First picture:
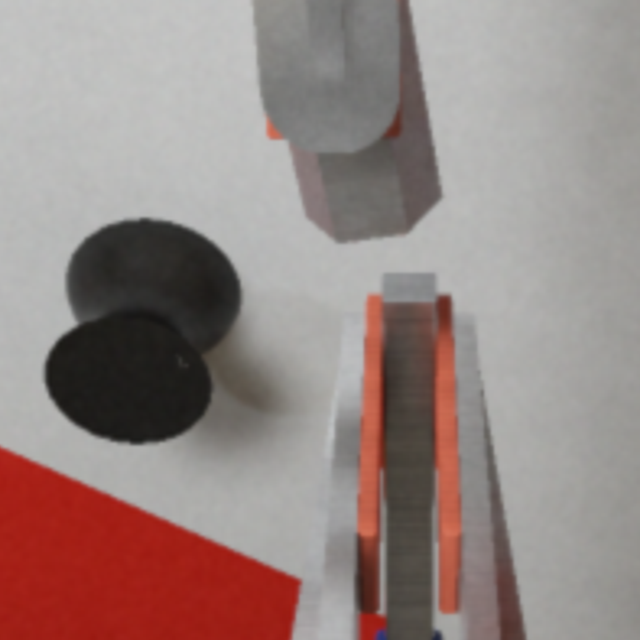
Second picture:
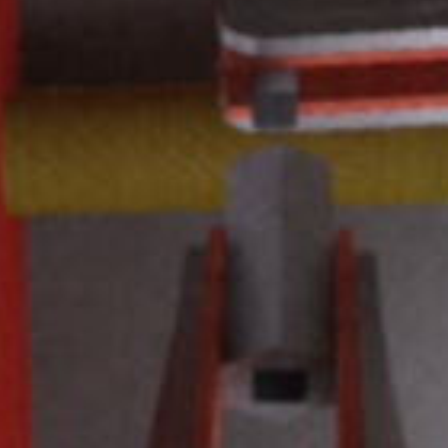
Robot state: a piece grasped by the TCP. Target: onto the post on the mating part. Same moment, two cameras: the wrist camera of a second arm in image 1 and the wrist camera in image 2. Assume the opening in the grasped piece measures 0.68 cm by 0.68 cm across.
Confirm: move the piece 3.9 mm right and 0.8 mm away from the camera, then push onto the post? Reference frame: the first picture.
Not yet. Swing the piece's tail end 9 degrees right, pivoting on its leading end. Then make that move, and slide it straight on.
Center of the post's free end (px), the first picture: [409, 286]
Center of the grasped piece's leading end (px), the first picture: [374, 209]
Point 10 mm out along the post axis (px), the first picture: [409, 211]
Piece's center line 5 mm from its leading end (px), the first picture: [366, 170]
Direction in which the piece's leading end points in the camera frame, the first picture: [0.16, 0.85, 0.49]
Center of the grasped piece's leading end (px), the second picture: [279, 179]
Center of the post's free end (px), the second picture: [274, 110]
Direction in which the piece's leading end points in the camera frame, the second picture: [-0.01, -0.70, 0.72]
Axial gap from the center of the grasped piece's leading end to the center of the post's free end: 10.8 mm
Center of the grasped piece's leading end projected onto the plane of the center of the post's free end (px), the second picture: [280, 133]
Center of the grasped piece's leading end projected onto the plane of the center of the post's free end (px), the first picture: [375, 290]
